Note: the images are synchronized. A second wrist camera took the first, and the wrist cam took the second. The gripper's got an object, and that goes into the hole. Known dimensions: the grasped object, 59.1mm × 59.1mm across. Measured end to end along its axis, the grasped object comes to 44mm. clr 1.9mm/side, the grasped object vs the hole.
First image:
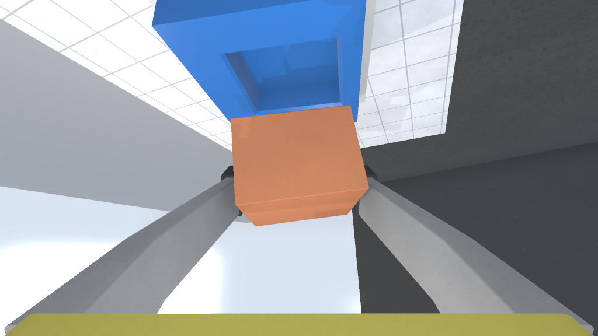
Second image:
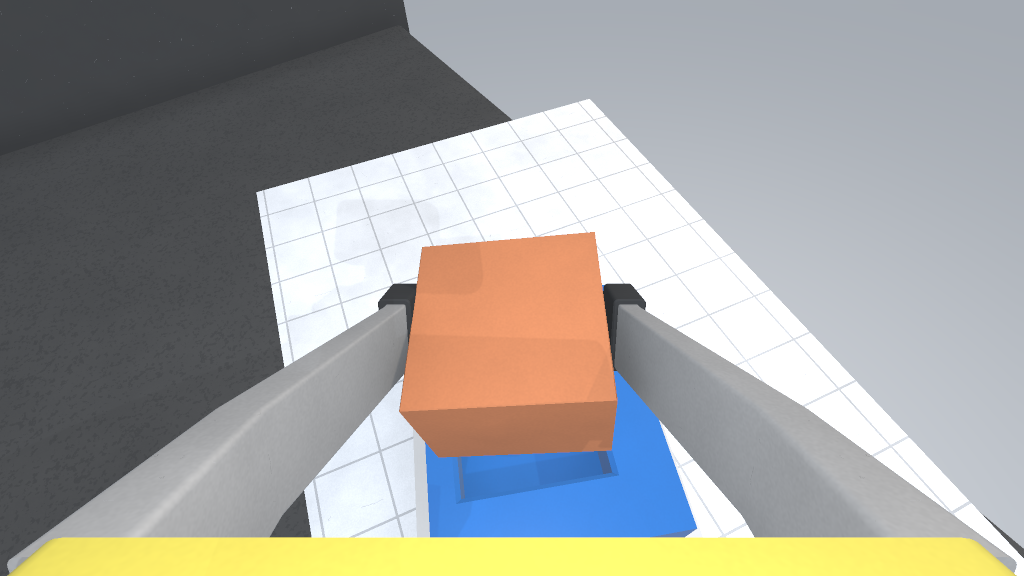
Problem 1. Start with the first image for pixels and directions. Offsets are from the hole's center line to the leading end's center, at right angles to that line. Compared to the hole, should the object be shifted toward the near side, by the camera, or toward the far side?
Toward the far side, 1.7 mm.
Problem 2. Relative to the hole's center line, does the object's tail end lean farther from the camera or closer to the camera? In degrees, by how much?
Closer, 1 deg
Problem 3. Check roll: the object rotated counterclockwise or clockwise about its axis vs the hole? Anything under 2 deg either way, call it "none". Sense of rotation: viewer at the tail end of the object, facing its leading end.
Clockwise
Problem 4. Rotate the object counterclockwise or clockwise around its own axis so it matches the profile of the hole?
Counterclockwise
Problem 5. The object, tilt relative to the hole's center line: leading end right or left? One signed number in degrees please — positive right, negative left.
-6
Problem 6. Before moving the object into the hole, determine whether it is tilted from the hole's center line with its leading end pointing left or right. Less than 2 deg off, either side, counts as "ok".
Left
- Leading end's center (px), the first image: [292, 138]
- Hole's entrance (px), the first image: [290, 83]
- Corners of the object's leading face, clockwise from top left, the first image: [230, 118], [350, 104], [335, 152], [250, 162]
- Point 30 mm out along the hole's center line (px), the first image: [291, 125]
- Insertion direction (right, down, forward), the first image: [-0.03, -0.94, 0.33]
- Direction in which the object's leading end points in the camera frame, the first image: [-0.13, -0.93, 0.35]
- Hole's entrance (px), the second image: [524, 411]
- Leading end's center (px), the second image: [522, 374]
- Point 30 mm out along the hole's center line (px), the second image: [523, 381]
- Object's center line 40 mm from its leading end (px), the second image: [507, 318]
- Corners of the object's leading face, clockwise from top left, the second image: [450, 313], [593, 303], [611, 450], [438, 457]
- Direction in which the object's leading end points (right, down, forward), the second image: [0.13, 0.58, 0.81]
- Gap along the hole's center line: 39.6 mm
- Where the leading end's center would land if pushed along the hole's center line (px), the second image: [523, 415]
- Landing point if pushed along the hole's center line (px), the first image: [291, 81]
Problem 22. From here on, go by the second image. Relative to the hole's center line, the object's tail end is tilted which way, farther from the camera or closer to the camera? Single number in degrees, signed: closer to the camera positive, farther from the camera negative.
1
